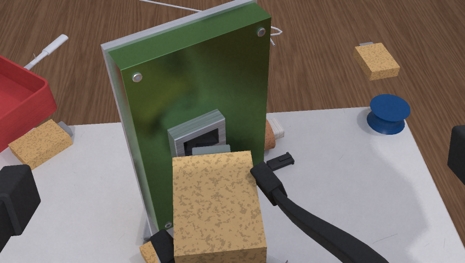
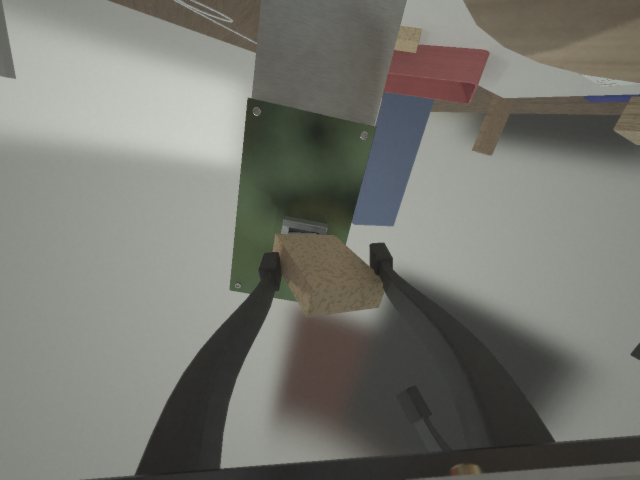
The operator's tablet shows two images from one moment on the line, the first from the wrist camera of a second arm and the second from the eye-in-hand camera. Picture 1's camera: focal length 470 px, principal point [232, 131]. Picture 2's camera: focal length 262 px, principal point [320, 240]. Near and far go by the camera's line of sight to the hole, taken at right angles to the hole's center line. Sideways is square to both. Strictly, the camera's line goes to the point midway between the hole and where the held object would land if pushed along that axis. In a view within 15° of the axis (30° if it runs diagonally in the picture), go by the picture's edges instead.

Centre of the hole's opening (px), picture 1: [201, 142]
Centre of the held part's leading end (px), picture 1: [211, 152]
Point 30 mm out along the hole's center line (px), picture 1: [235, 188]
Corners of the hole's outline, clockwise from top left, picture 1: [183, 143], [217, 128], [218, 142], [185, 157]
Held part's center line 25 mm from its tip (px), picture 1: [215, 197]
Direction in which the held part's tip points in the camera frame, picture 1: [-0.10, -0.71, 0.70]
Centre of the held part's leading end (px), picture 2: [300, 240]
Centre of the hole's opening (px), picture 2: [302, 238]
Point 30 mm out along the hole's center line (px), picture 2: [299, 260]
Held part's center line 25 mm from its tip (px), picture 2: [318, 262]
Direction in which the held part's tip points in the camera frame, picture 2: [-0.41, -0.42, 0.81]
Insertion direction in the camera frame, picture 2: [-0.01, -0.36, 0.93]
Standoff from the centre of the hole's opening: 6.5 mm
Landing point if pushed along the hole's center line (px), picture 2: [300, 235]
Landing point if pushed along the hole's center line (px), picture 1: [204, 143]
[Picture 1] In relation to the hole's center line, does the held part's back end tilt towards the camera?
Yes
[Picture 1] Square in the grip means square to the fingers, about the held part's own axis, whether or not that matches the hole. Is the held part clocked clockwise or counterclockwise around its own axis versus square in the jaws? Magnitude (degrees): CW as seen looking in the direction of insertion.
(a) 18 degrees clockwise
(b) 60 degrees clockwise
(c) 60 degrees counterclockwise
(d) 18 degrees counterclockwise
a
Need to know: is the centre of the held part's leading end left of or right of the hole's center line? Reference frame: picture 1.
Right
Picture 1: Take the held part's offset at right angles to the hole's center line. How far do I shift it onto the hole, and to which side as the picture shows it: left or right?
0.9 mm to the left
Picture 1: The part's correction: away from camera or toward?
Toward the camera.
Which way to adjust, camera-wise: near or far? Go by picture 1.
Near.
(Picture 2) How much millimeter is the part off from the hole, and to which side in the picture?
1.3 mm to the left
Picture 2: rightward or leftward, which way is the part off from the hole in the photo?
leftward
